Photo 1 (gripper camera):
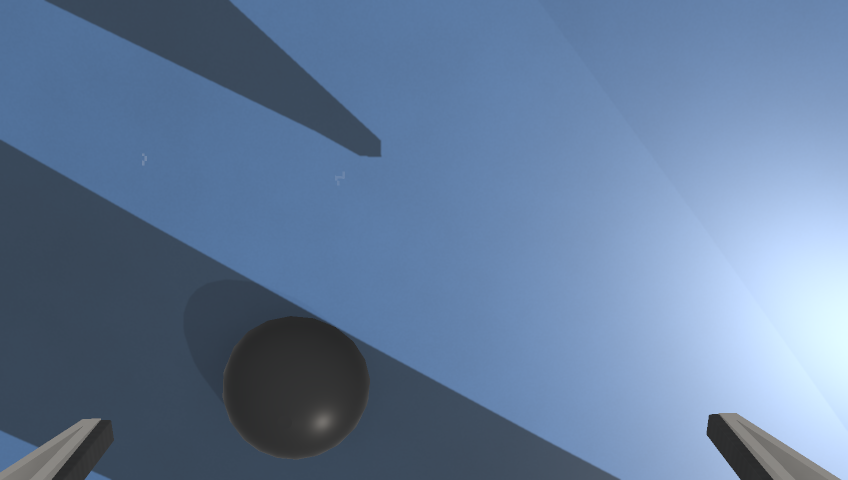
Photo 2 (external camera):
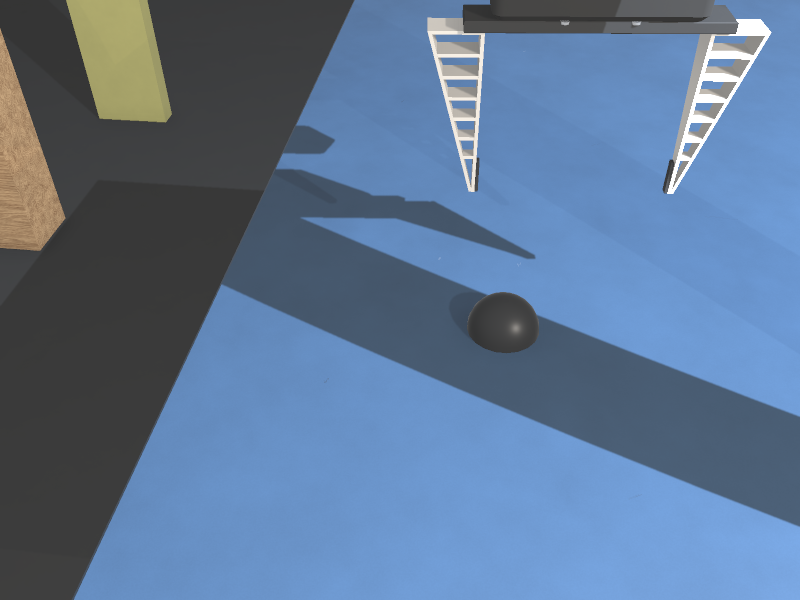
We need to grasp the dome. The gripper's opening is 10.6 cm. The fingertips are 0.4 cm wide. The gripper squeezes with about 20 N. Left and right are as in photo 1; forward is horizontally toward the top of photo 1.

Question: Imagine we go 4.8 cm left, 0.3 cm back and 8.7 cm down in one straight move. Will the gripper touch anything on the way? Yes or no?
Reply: Yes
